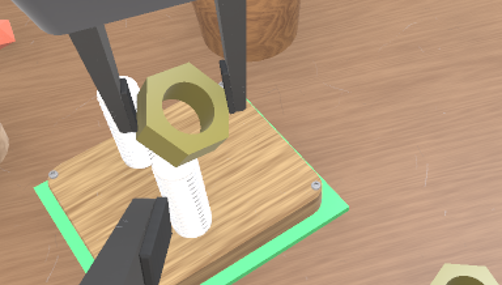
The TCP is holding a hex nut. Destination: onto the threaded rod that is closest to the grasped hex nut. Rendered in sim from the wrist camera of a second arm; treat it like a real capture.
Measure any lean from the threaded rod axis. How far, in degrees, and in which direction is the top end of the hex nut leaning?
21° to the right

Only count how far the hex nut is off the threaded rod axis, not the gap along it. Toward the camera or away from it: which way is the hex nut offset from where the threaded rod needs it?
Away

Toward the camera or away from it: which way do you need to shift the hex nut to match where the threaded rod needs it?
Toward

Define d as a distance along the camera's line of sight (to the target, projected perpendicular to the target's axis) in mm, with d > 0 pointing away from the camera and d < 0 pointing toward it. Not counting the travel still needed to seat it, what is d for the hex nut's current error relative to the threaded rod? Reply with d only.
3

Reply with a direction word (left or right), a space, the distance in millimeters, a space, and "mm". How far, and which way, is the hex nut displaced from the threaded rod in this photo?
right 5 mm

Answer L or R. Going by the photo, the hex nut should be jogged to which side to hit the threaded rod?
L

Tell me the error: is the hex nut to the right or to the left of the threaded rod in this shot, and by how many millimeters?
To the right, 5 millimeters

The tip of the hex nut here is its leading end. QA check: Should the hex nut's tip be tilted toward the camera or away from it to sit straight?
The tip should be tilted 28° toward the camera.
